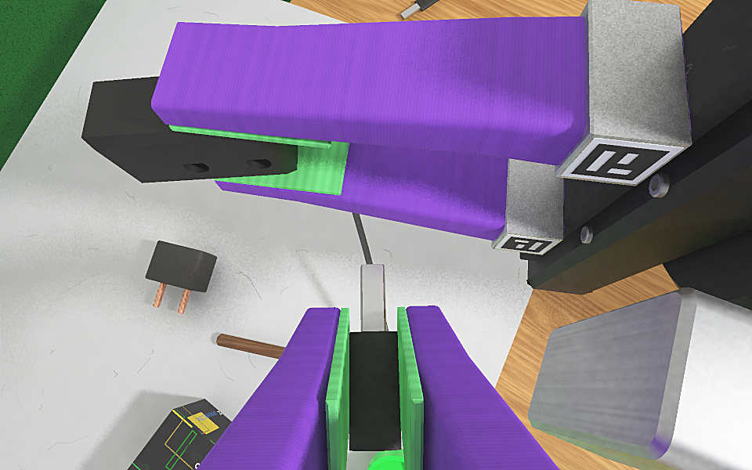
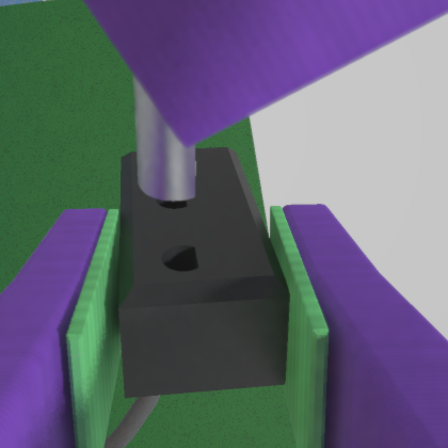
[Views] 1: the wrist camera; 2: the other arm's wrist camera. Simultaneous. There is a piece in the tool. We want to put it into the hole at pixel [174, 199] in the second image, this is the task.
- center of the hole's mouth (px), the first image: [196, 167]
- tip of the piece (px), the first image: [372, 265]
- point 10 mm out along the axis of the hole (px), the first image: [192, 202]
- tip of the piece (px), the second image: [174, 183]
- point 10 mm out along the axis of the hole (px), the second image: [173, 145]
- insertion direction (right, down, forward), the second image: [0.01, 0.92, 0.39]
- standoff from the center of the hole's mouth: 28 mm
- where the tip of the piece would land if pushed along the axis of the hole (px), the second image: [179, 430]
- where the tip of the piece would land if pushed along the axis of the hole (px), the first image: [370, 161]
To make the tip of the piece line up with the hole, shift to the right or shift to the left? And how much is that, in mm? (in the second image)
0 mm
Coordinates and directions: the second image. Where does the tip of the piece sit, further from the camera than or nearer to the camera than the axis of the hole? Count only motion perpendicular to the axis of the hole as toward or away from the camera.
nearer
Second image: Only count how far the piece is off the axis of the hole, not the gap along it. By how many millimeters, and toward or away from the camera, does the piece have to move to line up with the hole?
46 mm away from the camera.
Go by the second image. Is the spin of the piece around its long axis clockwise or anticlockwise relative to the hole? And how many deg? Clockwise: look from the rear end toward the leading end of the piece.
6 deg clockwise
